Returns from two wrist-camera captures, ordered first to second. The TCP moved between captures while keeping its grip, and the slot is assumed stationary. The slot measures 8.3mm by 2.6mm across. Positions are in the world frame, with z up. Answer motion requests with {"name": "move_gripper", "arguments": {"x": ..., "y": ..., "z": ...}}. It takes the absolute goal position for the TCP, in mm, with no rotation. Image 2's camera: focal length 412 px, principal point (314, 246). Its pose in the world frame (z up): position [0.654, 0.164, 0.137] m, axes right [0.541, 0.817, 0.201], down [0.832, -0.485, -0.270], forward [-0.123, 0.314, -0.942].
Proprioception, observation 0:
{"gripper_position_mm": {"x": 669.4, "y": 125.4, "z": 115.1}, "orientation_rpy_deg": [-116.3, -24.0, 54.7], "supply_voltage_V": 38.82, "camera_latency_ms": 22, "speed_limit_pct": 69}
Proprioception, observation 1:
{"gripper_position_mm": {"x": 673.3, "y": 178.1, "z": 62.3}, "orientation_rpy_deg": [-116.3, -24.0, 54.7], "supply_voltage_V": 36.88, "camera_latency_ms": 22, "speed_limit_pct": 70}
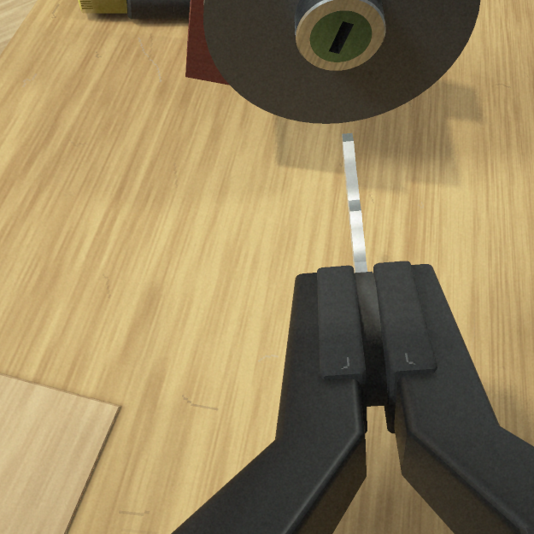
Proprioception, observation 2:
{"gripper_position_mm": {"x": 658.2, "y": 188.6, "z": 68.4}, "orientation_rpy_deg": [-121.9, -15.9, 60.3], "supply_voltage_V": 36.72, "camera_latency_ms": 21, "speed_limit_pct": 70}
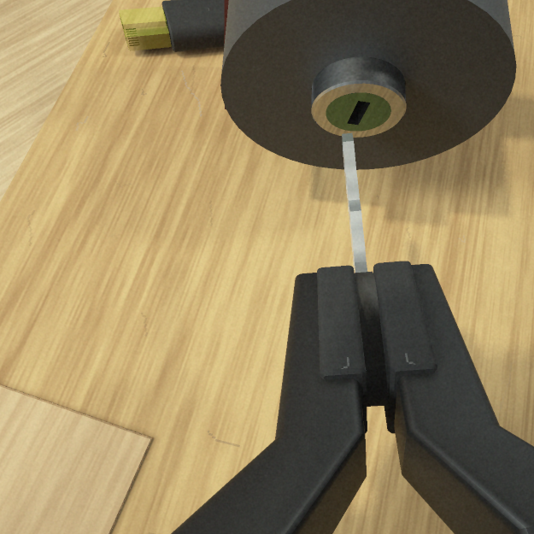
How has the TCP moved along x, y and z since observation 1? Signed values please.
{"x": -15.1, "y": 10.5, "z": 6.1}
